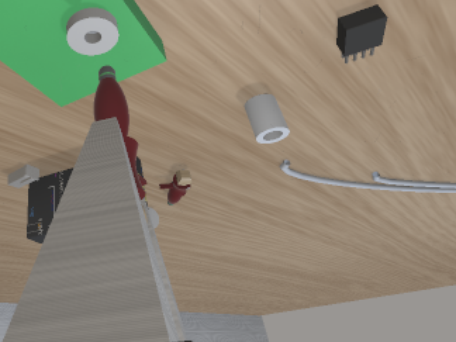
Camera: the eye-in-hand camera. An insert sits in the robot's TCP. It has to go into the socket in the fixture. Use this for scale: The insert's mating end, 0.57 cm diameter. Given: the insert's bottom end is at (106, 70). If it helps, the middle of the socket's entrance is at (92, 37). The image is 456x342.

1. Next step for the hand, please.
Move the insert 3.6 mm to the left and 1.5 mm away from the viewer. Then guide it straight in.
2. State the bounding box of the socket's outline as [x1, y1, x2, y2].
[84, 31, 101, 43]
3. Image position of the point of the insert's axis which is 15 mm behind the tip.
(110, 106)
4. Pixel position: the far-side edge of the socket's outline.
(93, 43)
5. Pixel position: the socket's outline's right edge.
(101, 36)
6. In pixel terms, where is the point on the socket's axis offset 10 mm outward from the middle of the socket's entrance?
(94, 57)
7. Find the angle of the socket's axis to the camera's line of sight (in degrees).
44°
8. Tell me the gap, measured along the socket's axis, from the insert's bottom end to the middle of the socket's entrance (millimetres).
17.4 mm
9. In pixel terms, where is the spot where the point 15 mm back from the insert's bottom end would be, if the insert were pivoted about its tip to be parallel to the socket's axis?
(110, 106)
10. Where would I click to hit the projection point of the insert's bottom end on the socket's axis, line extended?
(96, 74)
